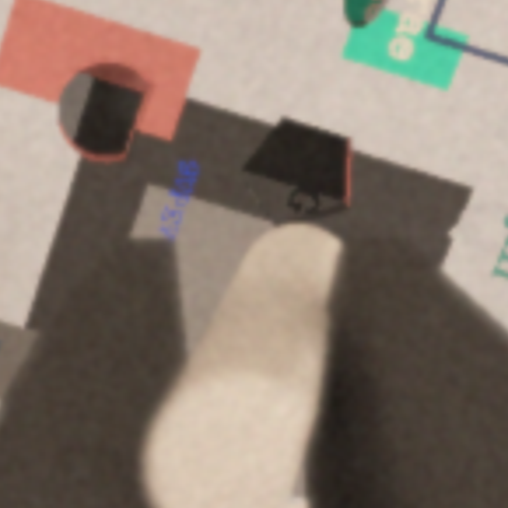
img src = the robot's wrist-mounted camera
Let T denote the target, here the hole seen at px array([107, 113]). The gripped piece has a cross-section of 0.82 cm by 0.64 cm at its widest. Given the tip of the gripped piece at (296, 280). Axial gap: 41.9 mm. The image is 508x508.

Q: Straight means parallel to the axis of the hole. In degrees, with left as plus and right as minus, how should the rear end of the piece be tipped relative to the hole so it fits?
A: -7.7°
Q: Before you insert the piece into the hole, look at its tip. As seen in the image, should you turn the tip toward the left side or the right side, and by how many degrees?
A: The left side, 7.7 degrees
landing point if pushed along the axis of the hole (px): (256, 148)
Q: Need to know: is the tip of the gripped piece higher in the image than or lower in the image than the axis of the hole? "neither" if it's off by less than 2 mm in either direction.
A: lower
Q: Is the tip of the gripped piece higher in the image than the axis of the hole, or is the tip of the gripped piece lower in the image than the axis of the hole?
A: lower
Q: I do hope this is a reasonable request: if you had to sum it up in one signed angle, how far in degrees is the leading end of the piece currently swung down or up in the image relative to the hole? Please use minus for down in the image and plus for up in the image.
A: -9.1°
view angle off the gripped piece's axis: 7.7 degrees
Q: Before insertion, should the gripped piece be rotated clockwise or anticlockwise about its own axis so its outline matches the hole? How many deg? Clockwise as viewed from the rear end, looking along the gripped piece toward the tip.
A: clockwise, 4.1 degrees
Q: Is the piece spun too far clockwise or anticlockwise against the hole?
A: anticlockwise
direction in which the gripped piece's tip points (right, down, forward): [0.19, -0.21, 0.96]
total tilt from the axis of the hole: 12.0 degrees
